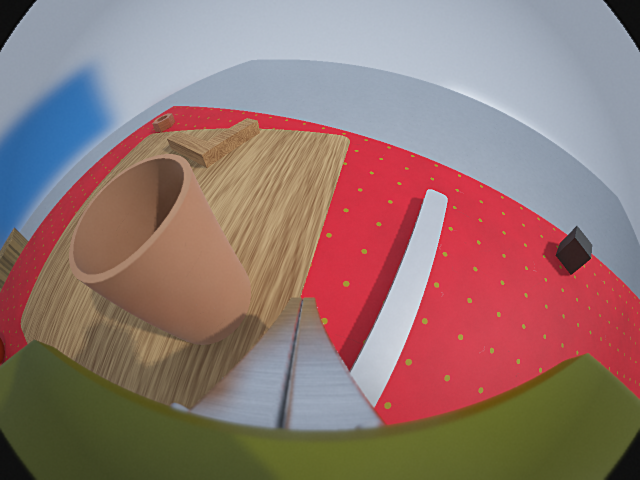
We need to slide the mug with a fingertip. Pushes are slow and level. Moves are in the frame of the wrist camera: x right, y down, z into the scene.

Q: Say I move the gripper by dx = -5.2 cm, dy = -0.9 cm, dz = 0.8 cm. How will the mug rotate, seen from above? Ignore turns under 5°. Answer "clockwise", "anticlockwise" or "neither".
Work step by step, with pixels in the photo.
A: The push goes from (303, 307) to (213, 283).
In the photo, it goes mostly left.
The center of mass is at (169, 264). Projected to the push's height, it's at (174, 269).
The push's line passes through the center of mass.
Pushing left, through the center of mass, slides it with almost no turn.
Answer: neither
